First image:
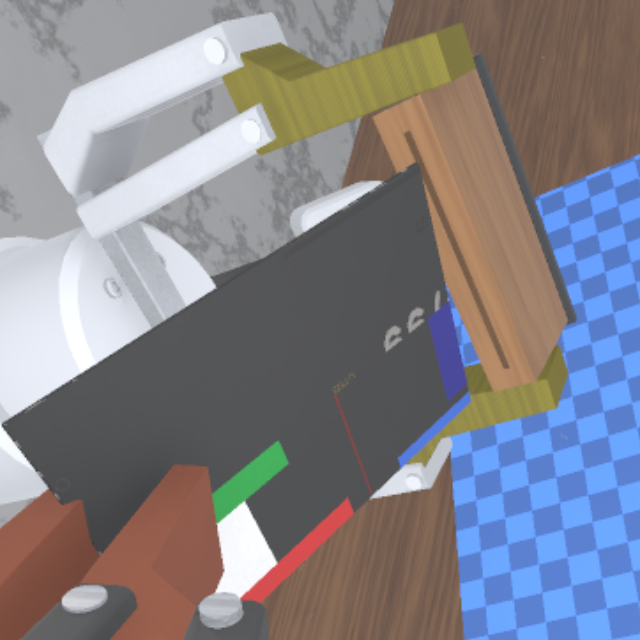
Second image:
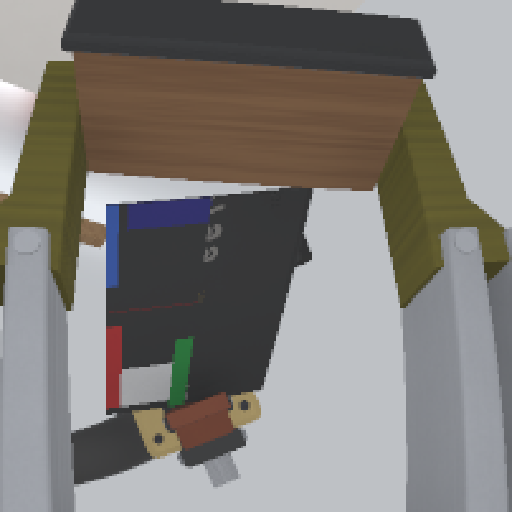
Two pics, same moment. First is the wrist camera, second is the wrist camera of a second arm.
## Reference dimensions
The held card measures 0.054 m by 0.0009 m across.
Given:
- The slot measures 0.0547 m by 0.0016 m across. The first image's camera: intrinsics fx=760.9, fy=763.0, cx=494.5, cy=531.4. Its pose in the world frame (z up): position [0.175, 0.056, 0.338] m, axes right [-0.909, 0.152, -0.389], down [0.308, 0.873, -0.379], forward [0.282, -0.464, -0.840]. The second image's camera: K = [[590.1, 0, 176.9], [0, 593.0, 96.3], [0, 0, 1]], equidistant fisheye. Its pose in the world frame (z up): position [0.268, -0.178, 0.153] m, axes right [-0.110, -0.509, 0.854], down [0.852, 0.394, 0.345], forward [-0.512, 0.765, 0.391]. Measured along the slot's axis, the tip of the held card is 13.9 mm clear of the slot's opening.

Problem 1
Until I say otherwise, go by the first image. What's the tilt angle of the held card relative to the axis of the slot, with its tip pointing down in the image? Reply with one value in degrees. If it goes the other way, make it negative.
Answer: -9
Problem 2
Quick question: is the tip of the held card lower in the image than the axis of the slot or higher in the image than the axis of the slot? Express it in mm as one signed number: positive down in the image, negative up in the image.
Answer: 2.4
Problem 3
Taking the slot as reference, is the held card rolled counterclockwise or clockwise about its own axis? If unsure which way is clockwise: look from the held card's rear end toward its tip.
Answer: Clockwise
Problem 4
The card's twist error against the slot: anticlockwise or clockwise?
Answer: The twist error is clockwise.
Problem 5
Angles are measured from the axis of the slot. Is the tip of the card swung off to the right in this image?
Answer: Yes.
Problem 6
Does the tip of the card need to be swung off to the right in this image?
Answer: No.
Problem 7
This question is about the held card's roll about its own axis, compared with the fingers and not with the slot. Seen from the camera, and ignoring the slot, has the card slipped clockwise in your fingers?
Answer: No
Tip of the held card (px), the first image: x=447, y=295
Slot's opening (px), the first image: x=460, y=259
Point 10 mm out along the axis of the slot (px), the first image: x=446, y=276
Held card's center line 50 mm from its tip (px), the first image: x=278, y=431
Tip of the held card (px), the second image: x=215, y=195
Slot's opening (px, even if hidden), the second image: x=232, y=162
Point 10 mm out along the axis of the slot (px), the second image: x=228, y=188
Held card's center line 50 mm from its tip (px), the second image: x=196, y=333
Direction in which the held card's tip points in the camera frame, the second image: [0.07, -0.90, -0.42]
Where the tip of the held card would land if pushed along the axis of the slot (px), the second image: x=220, y=160
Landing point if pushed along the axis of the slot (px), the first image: x=467, y=271
